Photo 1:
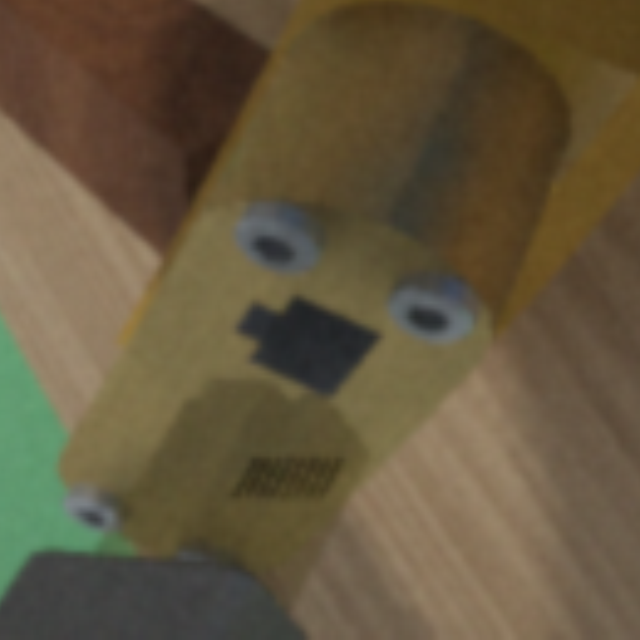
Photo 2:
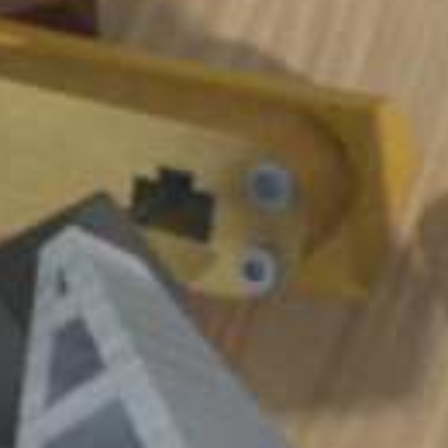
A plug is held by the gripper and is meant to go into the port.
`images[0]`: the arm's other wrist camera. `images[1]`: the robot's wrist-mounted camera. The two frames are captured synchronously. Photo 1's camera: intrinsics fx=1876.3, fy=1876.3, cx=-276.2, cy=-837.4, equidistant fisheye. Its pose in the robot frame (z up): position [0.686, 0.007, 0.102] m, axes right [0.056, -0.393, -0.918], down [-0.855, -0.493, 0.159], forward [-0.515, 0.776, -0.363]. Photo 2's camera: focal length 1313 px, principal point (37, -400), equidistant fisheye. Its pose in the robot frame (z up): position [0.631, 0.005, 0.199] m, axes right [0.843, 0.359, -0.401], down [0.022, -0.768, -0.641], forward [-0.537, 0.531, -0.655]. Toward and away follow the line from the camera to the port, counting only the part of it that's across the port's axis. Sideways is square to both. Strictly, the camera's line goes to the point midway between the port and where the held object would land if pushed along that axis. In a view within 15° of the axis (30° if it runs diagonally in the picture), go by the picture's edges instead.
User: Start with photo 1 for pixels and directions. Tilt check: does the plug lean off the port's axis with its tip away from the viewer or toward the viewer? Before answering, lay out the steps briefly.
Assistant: If it were straight, the plug would be seen about 64° from end-on
It's seen about 61° from end-on
Its rear end leans 64 - 61 = 3° toward the viewer, so its tip points away from the viewer
Final answer: Away
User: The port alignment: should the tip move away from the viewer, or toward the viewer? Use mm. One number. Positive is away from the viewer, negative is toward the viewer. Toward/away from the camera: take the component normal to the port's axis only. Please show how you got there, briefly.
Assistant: Photo 1: tip at (279, 424), port at (313, 348)
Photo 2: tip at (173, 236), port at (171, 209)
Let g be the gap along the axis, d the offset away from photo 1's camera, and s the offset to the right in photo 1
s ≈ 0.3 mm
In photo 1 it looks 5.6 mm out along the axis: 0.88 g + 0.48 d = 5.6
In photo 2 it looks 3.1 mm across the axis (down is positive): -0.6 d + 0.8 s = 3.1
Solving: g = 9.0 mm, d = -4.8 mm
Final answer: +4.8
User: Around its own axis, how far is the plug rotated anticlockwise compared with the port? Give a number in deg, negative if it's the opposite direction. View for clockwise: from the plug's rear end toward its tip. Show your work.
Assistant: Across its tip, its midline runs from (210, 424) to (351, 423)
Matched to the port, that would run from (253, 457) to (307, 389)
So it's rolled about 42° clockwise
Final answer: -42
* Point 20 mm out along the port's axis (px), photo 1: (190, 578)
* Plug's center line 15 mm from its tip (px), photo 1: (177, 603)
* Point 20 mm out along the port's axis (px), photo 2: (95, 254)
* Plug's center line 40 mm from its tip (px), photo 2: (5, 346)
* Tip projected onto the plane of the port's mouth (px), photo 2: (204, 216)
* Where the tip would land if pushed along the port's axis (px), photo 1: (332, 321)
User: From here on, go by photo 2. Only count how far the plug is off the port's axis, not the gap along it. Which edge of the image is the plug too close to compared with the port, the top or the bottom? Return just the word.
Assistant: bottom
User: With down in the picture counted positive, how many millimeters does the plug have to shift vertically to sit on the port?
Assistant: -3.1 mm
